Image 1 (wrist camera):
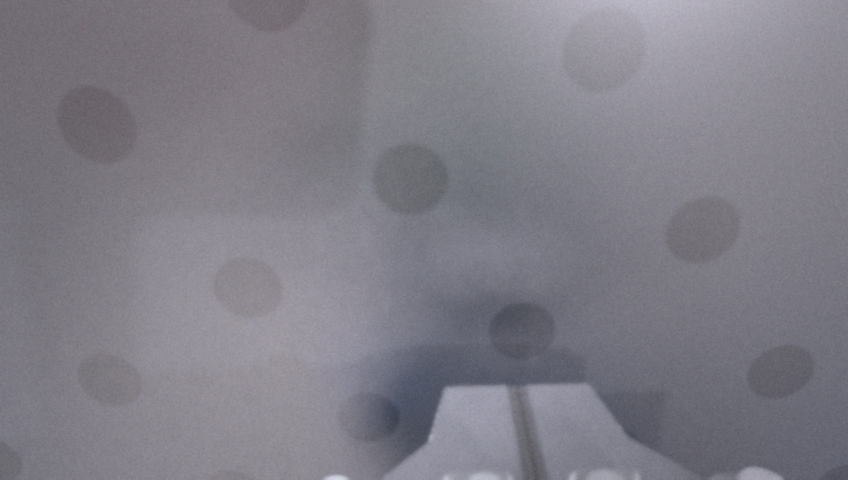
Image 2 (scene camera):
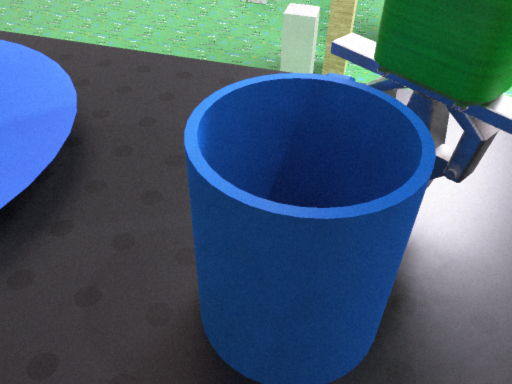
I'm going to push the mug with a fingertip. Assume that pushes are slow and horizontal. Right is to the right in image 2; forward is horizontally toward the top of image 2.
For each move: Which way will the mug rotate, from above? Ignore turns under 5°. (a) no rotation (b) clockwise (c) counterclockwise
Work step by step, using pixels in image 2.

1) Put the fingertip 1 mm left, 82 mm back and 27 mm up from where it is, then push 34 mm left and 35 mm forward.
Center of mass: [299, 230]
Path: [490, 290] to [358, 207]
Looking along the push, its line passes 19 mm right of the center of mass.
Pushing on the right turns it counterclockwise.
Answer: c
